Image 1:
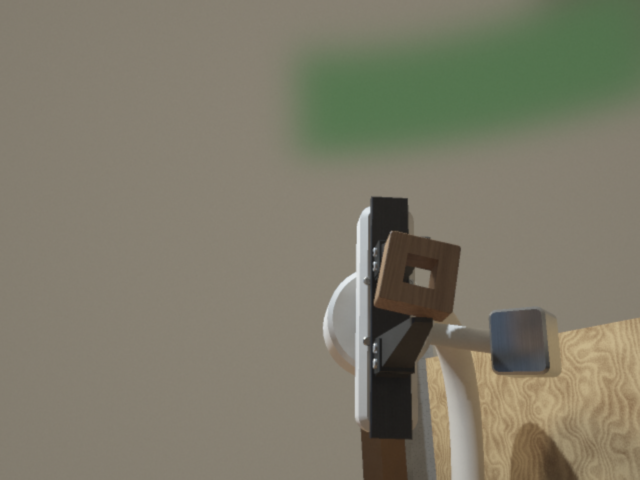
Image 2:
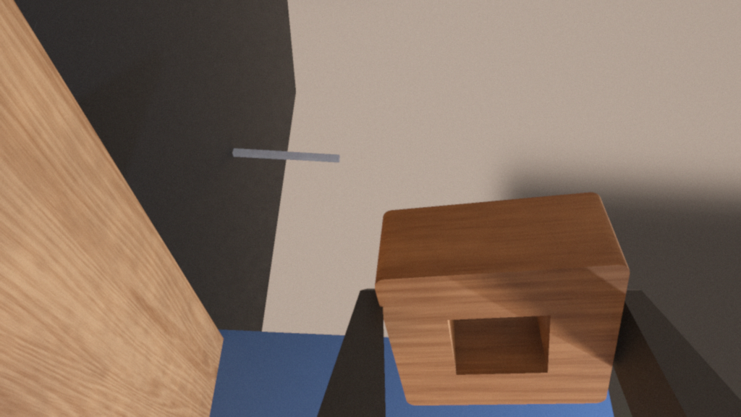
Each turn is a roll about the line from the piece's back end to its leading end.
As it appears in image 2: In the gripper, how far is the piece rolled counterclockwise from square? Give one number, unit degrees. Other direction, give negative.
11.1
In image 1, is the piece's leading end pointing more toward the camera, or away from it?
Toward
